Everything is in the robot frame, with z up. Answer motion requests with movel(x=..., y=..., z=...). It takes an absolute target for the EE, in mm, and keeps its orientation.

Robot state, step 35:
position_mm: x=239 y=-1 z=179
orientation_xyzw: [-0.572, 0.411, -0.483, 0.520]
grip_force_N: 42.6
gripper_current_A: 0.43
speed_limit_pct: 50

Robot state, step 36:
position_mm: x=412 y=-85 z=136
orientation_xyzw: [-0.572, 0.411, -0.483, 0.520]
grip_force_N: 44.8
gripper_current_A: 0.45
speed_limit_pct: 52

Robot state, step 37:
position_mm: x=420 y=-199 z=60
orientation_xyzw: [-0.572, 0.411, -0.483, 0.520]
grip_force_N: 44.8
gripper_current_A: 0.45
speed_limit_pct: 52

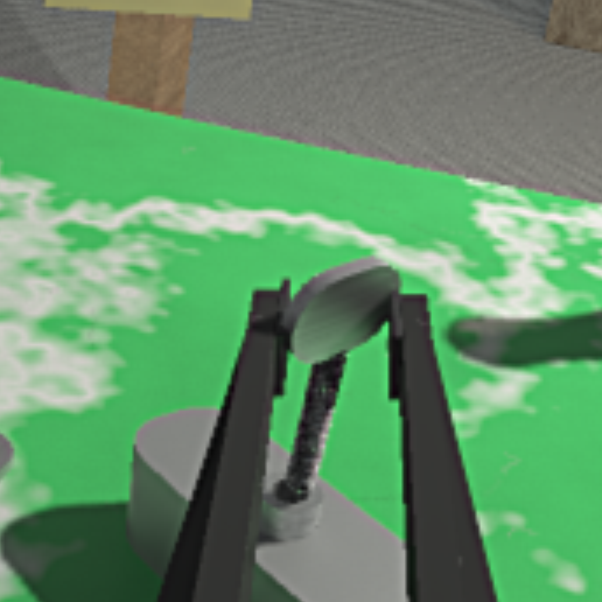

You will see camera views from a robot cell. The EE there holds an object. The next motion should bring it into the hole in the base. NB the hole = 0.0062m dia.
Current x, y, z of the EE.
x=420 y=-199 z=60

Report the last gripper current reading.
0.45 A

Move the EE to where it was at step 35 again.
movel(x=239, y=-1, z=179)

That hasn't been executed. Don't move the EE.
movel(x=420, y=-199, z=60)
